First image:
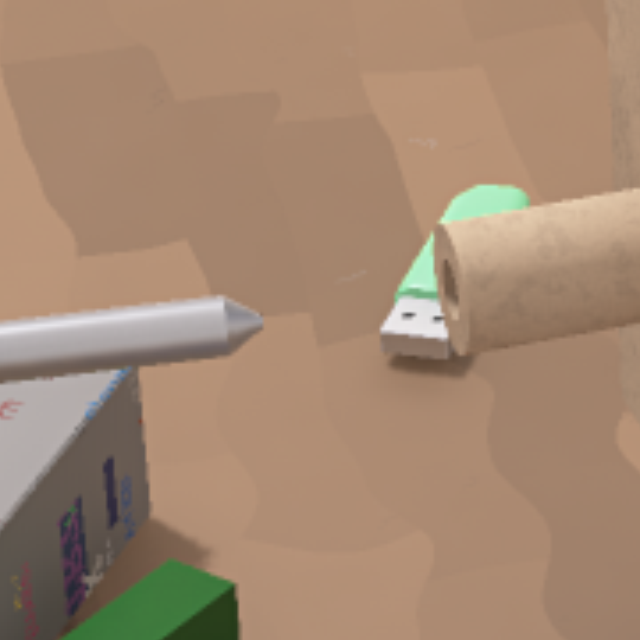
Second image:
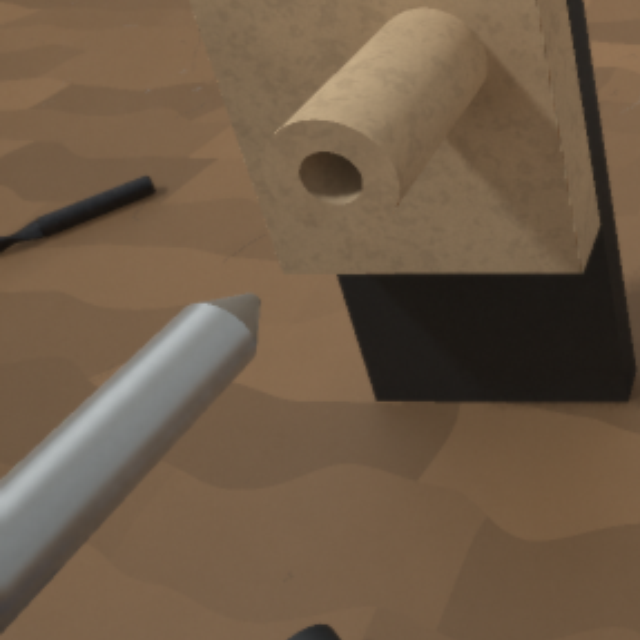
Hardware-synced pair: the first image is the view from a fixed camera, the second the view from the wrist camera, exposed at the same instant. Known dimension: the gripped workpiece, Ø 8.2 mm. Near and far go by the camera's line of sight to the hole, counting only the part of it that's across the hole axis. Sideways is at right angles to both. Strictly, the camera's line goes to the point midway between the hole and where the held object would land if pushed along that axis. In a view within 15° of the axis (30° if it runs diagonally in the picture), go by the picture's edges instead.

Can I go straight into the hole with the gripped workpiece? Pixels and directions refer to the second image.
Not yet. Swing the gripped workpiece's tail end 5° right and 7° closer to the camera, pivoting on its tip. Shift the gripped workpiece 2 mm left and 8 mm farther from the camera. Then slide it straight in.
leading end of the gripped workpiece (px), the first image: (262, 321)
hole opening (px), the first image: (450, 289)
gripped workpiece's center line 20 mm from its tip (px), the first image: (112, 339)
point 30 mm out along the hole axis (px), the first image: (235, 328)
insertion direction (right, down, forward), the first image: [0.97, -0.16, 0.20]
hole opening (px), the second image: (331, 178)
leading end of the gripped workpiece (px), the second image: (253, 299)
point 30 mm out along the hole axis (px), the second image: (186, 349)
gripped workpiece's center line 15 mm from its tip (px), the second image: (133, 420)
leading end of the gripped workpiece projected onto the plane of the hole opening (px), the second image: (374, 150)
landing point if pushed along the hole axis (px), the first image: (462, 285)
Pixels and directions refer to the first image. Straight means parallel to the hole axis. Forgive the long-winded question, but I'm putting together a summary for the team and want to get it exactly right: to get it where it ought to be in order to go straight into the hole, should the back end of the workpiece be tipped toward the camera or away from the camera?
Toward
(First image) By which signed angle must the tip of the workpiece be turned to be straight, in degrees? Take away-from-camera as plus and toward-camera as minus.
+8°
